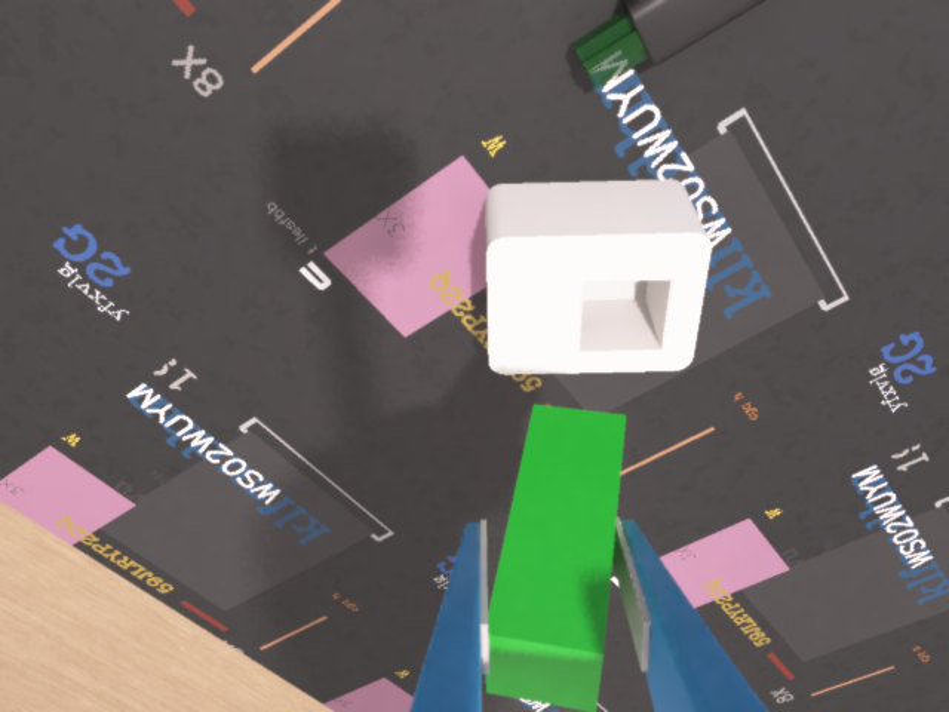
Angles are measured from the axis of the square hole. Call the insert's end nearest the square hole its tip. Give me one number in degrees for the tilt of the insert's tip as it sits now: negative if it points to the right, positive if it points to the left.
-12°
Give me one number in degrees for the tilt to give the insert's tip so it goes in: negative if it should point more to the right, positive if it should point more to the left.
+12°
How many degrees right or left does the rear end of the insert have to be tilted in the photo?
12° right.
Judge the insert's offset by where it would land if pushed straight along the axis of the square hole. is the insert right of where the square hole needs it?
no
